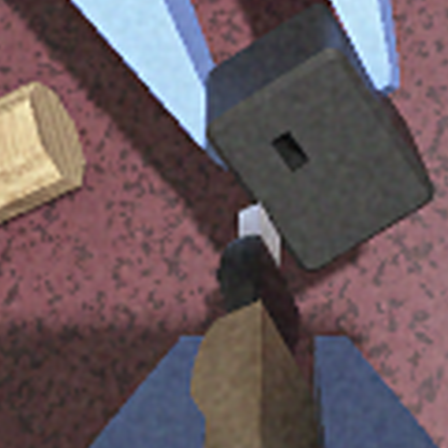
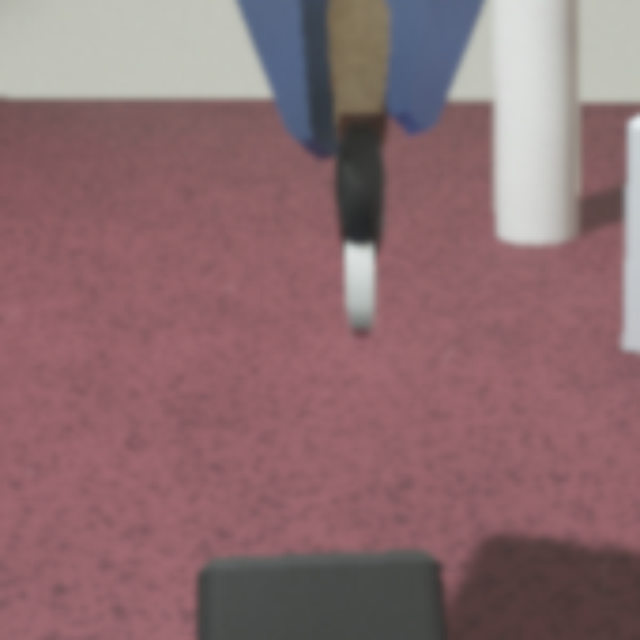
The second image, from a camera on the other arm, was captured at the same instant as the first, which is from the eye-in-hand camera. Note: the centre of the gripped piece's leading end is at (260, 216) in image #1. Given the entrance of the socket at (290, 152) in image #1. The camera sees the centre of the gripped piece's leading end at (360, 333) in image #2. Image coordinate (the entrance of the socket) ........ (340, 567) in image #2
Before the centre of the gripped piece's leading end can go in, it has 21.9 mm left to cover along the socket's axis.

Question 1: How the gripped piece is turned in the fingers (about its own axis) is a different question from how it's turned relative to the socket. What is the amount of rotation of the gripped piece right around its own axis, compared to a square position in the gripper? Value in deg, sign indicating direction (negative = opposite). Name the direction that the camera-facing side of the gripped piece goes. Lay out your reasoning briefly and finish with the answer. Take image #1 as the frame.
Across its tip, its midline runs from (254, 219) to (266, 213)
Square in the fingers, that would run from (253, 216) to (267, 216)
So it's rolled about 26° left
Final answer: -26
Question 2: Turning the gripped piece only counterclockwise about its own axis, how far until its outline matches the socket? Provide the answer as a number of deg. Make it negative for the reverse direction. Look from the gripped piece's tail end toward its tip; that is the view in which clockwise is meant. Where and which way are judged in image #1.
7
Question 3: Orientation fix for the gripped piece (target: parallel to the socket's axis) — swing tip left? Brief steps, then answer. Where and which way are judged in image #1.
Tip at (260, 216)
30 mm back along its center line: (258, 395)
If it were straight, that would be at (274, 384)
The difference has a component of 17.2 px left
At about 11.36 px/mm, that's 17.2 / 11.36 = 1.5 mm
Its tail end leans asin(1.5 / 30) = 3° that way, so its tip points right
Final answer: Yes
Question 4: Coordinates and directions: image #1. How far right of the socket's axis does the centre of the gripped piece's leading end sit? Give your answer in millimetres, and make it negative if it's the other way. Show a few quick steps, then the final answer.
Tip at (260, 216), socket at (290, 152)
Gap along the axis ≈ 21.9 mm
Pushed straight in, it lands at (253, 135)
Its miss has a component of 34.9 px left
Scale that way ≈ 7.5 px/mm
Offset = 34.9 / 7.5 = 4.7 mm
Final answer: -4.7
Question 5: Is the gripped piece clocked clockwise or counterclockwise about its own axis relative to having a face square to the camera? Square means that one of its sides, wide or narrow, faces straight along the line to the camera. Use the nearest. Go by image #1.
Counterclockwise
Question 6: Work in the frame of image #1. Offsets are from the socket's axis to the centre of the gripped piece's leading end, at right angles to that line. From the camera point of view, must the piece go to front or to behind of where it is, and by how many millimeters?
To behind, 3.1 mm
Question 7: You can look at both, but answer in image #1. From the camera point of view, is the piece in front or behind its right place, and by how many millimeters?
In front, 3.1 mm
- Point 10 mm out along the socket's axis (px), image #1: (295, 187)
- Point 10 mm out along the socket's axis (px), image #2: (335, 464)
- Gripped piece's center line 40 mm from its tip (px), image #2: (360, 7)
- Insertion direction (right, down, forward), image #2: [0.05, 0.91, -0.41]
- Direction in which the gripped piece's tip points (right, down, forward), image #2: [-0.01, 0.91, -0.42]
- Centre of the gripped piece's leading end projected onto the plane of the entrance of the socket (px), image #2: (374, 557)
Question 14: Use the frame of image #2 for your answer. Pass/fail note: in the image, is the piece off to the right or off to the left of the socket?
Off to the right
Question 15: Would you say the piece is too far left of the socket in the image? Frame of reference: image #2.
No
